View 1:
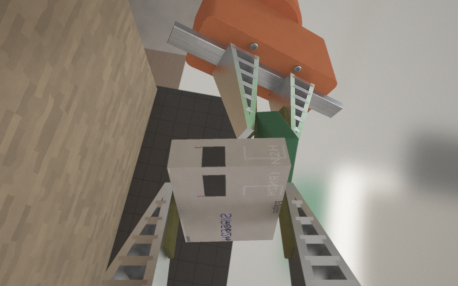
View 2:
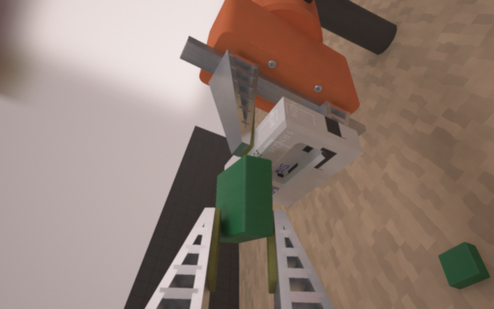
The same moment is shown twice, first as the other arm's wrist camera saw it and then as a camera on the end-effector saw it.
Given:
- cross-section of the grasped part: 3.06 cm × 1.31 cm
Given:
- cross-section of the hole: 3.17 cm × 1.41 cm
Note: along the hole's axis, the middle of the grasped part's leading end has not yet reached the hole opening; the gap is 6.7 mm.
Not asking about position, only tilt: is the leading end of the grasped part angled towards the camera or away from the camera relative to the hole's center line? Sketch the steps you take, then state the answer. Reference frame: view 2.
If it were straight, the grasped part would be seen about 54° from end-on
It's seen about 70° from end-on
Its back end leans 70 - 54 = 16° away from the camera, so its leading end points towards the camera
Answer: towards
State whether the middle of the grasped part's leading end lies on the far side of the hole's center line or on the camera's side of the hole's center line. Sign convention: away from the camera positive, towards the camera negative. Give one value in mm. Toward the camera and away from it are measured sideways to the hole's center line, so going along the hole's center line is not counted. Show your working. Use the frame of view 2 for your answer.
View 2: leading end at (242, 167), hole at (290, 168)
View 1: leading end at (282, 166), hole at (232, 173)
Let g be the gap along the axis, d the offset away from view 2's camera, and s the offset to the right in view 2
s ≈ -22.4 mm
In view 2 it looks -2.0 mm out along the axis: 0.81 g + 0.59 d + 0.06 s = -2.0
In view 1 it looks 2.6 mm out along the axis: 0.79 g - 0.5 d + 0.36 s = 2.6
Solving: g = 6.8 mm, d = -10.5 mm
Answer: -10.5
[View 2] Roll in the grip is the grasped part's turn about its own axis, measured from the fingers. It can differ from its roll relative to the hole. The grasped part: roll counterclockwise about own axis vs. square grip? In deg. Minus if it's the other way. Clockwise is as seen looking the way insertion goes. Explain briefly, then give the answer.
Across its leading end, its midline runs from (230, 165) to (254, 169)
Square in the fingers, that would run from (229, 167) to (255, 167)
So it's rolled about 26° clockwise
Answer: -26
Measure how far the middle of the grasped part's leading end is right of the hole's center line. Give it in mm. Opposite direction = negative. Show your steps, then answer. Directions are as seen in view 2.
Leading end at (242, 167), hole at (290, 168)
Gap along the axis ≈ 6.7 mm
Pushed straight in, it lands at (243, 156)
Its miss has a component of 47.4 px left
Scale that way ≈ 2.11 px/mm
Offset = 47.4 / 2.11 = 22.5 mm
Answer: -22.5
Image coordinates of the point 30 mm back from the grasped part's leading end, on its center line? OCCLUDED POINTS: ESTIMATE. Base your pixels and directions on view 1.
(265, 136)
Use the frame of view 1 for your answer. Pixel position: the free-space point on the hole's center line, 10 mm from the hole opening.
(231, 157)
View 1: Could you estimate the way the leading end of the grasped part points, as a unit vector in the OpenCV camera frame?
[0.17, 0.51, -0.84]
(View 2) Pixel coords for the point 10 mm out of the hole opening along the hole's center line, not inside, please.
(292, 185)
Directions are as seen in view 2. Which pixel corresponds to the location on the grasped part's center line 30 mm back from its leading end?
(241, 236)
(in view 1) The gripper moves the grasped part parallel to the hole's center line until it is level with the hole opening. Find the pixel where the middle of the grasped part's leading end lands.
(284, 177)
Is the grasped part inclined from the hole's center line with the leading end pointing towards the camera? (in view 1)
yes
